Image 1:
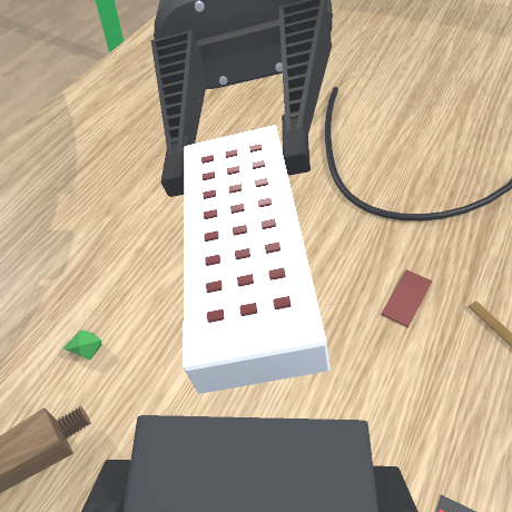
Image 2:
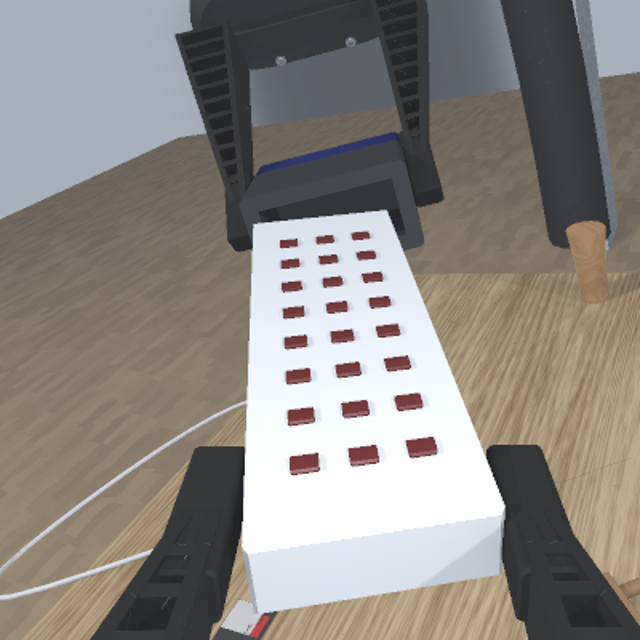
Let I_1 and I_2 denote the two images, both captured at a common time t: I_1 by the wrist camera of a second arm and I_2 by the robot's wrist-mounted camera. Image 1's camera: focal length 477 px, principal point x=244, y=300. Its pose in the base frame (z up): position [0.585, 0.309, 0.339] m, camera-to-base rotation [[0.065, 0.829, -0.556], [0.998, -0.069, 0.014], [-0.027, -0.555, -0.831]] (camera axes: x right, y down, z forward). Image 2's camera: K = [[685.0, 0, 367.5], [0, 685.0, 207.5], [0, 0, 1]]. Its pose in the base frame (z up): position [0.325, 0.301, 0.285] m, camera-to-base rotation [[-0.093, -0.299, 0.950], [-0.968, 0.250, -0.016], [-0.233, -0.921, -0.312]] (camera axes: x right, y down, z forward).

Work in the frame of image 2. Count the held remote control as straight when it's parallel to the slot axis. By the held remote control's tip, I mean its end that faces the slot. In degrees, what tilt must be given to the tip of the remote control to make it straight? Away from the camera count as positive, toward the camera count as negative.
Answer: +4°
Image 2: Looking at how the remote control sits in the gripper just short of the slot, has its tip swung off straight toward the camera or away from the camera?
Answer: Its tip has swung 4° toward the camera.
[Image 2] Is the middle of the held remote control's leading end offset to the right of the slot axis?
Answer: No
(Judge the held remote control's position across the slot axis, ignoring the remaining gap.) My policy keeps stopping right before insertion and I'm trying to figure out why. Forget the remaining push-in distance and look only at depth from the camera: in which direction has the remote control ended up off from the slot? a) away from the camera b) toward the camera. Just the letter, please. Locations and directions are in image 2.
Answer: b
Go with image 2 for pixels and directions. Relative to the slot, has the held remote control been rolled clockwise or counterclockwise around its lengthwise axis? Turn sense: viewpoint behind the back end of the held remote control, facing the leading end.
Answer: Clockwise
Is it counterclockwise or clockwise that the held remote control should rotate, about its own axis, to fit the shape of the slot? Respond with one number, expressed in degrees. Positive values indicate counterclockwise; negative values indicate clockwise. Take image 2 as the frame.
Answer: +11
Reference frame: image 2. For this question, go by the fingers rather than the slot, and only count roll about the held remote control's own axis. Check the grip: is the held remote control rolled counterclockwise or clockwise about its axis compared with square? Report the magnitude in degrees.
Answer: 3° counterclockwise
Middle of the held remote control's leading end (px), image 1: x=258, y=371
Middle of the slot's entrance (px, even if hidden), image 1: x=251, y=437
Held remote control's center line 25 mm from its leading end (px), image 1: x=251, y=305
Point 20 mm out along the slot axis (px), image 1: x=252, y=370
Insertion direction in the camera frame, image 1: [-0.03, 0.84, -0.55]
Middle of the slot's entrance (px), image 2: x=332, y=223
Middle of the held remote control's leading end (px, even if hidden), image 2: x=322, y=237
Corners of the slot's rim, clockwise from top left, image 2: x=258, y=211, x=391, y=178, x=406, y=234, x=276, y=266
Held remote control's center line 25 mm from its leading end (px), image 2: x=329, y=277
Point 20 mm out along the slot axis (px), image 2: x=329, y=244
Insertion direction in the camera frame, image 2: [0.00, -0.31, 0.95]
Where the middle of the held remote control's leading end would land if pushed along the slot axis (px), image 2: x=325, y=218
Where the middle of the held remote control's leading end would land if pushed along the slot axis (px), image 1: x=258, y=434
